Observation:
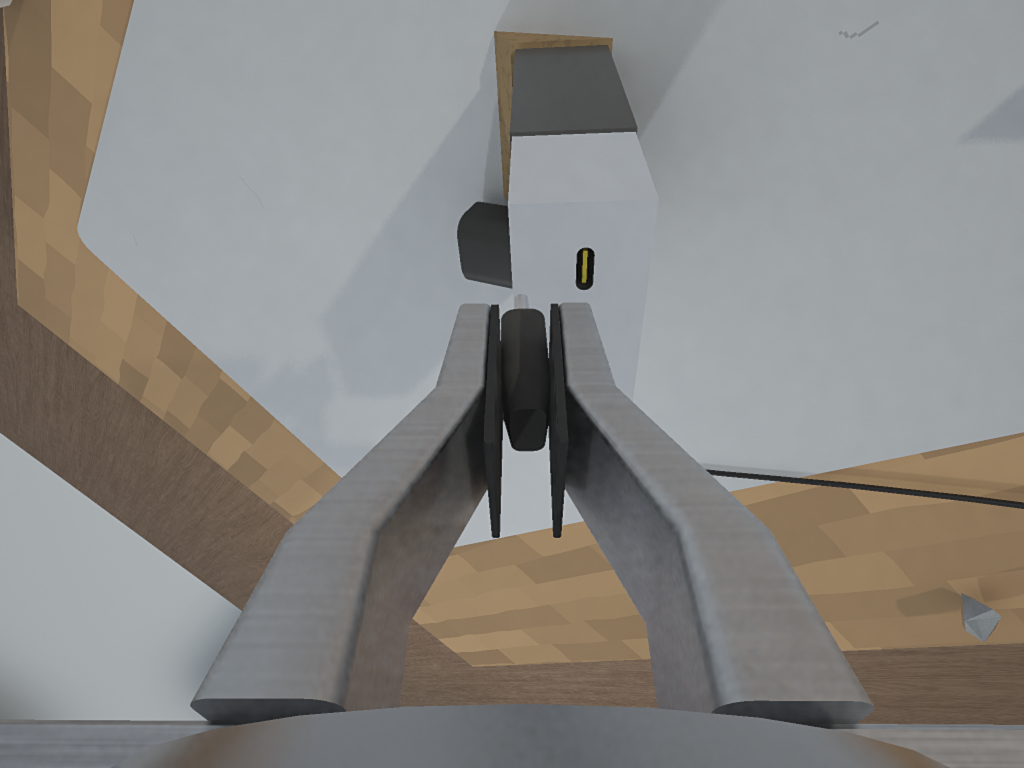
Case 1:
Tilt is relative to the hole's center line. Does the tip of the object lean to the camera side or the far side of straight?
It leans to the camera side, by 3°.
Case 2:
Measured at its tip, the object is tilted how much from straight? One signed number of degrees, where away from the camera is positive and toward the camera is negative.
-3°
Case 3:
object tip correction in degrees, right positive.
2
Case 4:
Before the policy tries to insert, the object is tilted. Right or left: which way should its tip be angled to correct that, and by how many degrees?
Right, 2 degrees
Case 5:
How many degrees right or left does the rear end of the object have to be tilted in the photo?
2° left.
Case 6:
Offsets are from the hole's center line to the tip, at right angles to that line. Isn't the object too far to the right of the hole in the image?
No
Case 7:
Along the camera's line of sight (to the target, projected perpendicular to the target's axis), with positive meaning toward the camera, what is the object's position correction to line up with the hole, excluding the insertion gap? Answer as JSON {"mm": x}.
{"mm": 3}
